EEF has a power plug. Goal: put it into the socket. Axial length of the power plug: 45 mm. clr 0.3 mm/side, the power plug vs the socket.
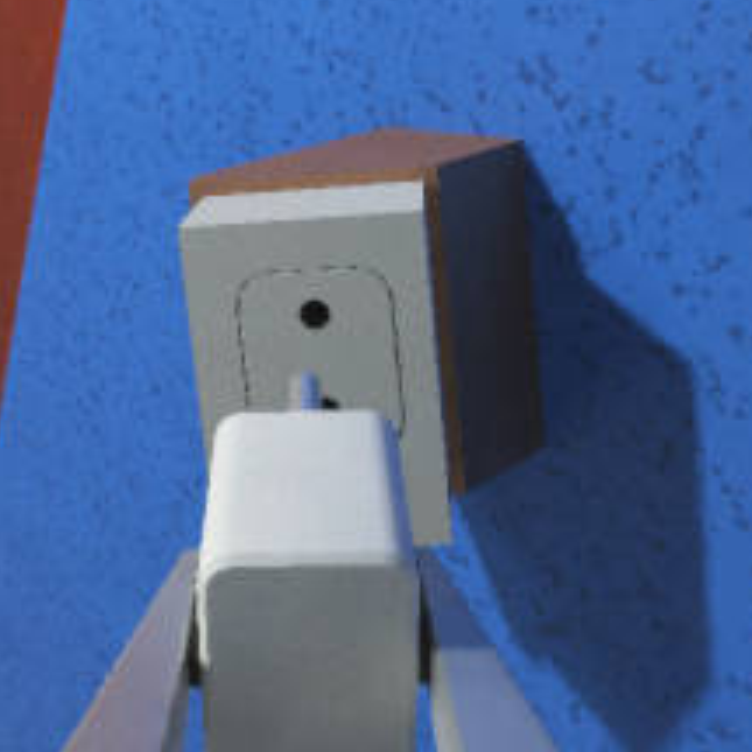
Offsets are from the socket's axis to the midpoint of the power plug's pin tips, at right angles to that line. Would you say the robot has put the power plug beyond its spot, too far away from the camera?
No
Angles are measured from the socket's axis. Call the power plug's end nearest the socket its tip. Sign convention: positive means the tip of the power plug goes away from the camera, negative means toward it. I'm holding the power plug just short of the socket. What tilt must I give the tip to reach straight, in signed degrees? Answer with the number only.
6
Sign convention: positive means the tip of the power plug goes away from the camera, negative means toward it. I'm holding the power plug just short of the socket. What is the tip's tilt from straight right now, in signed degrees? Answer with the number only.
-6
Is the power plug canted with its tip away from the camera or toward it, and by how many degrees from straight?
Tip toward the camera, 6°
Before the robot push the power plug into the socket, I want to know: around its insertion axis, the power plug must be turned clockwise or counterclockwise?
Counterclockwise
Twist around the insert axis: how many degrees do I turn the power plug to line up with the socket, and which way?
6°, counterclockwise
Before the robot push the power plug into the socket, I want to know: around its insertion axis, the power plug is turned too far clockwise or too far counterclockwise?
Too far clockwise
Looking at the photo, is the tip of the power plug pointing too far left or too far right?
It's pointing too far left.
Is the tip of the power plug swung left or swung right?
It's swung left.
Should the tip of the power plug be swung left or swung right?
It should be swung right.
